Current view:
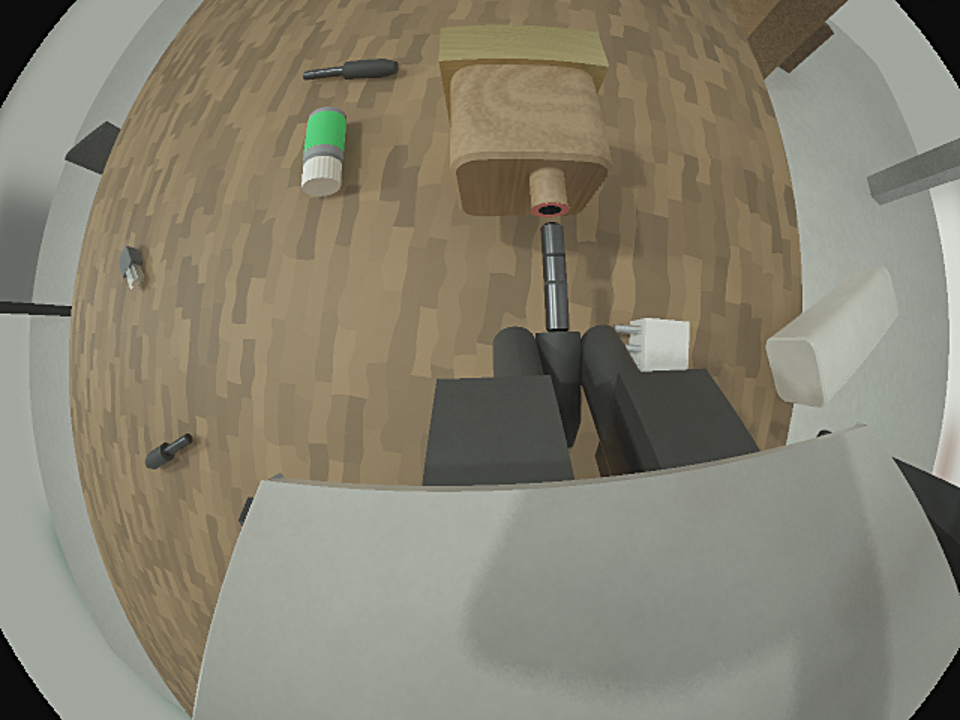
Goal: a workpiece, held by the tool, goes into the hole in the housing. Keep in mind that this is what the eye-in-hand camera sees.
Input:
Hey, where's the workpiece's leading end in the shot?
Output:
(551, 224)

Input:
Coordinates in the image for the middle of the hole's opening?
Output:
(550, 210)

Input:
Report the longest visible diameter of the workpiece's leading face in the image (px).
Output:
16

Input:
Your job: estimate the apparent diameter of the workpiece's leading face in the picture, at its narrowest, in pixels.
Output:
5

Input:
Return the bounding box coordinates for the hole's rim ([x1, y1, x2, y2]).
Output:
[538, 205, 561, 214]

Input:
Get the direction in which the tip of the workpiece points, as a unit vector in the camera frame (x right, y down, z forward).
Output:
[-0.03, -1.00, -0.05]

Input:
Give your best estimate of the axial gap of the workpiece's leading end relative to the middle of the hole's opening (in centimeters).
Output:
0.5

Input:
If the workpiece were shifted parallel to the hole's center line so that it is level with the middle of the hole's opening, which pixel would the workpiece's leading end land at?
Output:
(550, 210)

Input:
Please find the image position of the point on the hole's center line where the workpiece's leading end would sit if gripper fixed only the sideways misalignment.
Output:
(551, 225)
